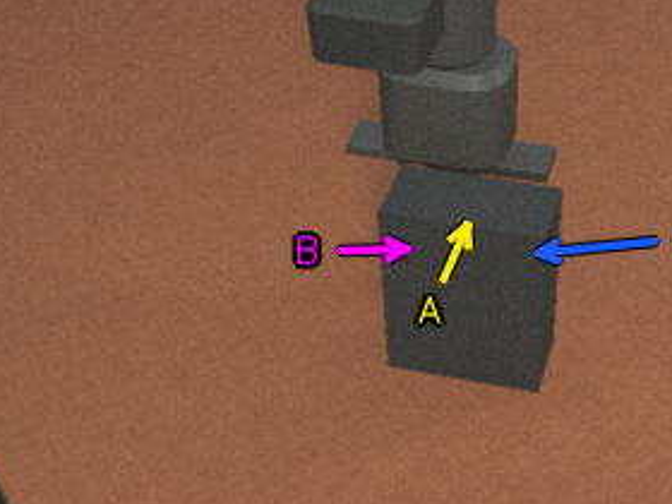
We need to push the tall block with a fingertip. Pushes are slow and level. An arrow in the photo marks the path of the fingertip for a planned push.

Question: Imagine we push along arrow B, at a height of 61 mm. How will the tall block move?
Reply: It slides along with almost no turn.
